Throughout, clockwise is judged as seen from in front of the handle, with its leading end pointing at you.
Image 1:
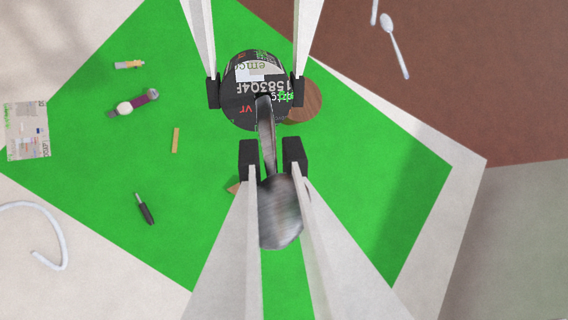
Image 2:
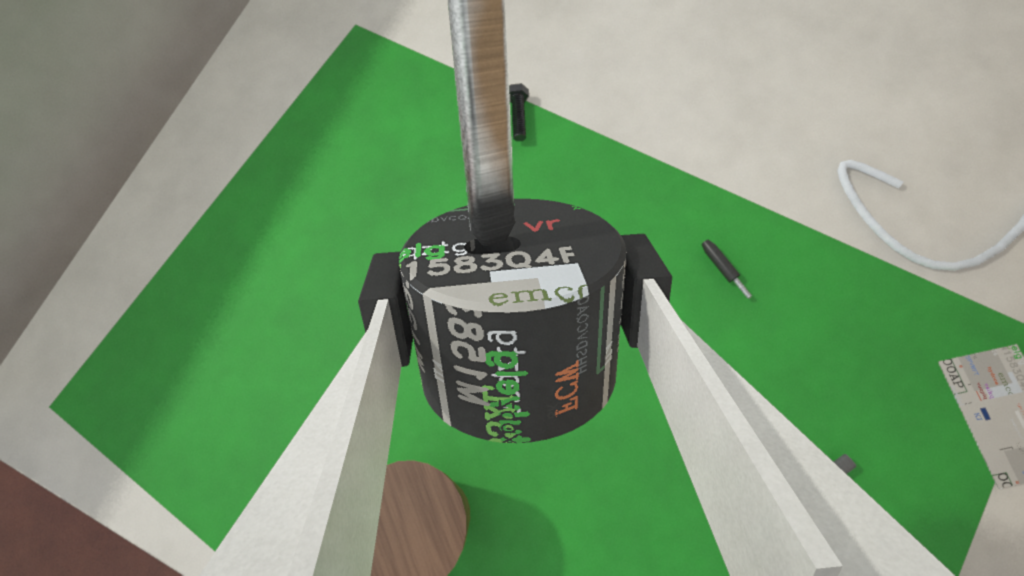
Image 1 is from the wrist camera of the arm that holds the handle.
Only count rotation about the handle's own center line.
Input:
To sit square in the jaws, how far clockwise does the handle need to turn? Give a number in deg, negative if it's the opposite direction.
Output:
-22
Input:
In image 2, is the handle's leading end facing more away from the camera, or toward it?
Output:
Away
